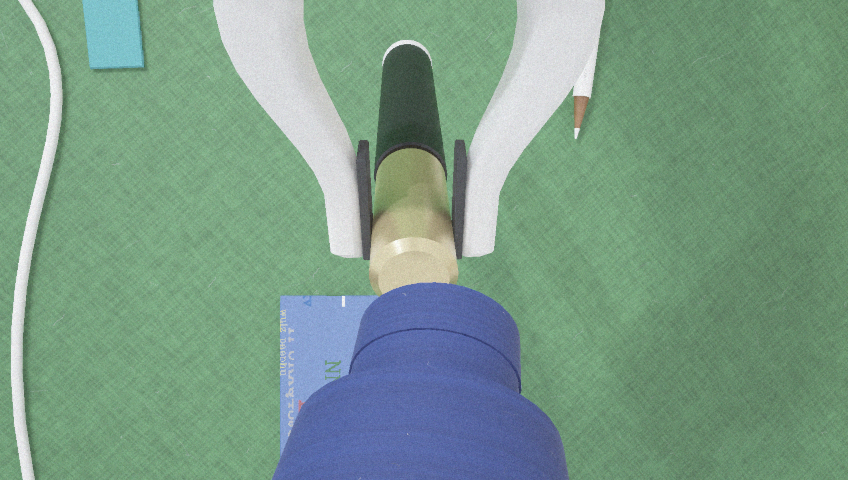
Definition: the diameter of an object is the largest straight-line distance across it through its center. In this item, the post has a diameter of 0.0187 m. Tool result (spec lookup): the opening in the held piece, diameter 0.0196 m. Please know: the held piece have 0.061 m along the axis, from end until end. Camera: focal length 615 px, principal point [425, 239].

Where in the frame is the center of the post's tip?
[413, 280]
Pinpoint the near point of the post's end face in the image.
[412, 251]
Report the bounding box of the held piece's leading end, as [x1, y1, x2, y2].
[360, 281, 519, 387]
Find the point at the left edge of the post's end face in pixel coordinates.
[378, 282]
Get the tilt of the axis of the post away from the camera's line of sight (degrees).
36
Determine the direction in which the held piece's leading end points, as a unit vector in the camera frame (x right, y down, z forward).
[0.10, -0.64, 0.76]
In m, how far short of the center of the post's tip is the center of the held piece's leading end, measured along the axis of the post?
0.0243 m
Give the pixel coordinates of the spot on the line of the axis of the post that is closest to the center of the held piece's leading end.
[416, 363]
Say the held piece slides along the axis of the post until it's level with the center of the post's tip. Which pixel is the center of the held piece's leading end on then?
[432, 258]
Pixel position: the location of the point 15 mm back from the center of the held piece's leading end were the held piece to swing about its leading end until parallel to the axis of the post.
[444, 406]
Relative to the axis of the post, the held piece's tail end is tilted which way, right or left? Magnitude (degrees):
8° left
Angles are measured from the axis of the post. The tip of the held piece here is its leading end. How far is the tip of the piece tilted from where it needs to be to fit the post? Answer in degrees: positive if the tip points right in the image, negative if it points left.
+8°
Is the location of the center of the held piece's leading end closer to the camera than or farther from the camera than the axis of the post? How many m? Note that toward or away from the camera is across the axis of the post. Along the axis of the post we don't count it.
0.0054 m closer
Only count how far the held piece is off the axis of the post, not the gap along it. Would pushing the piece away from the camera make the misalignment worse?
No
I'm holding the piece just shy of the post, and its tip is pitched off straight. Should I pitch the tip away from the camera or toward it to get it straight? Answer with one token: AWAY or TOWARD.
AWAY
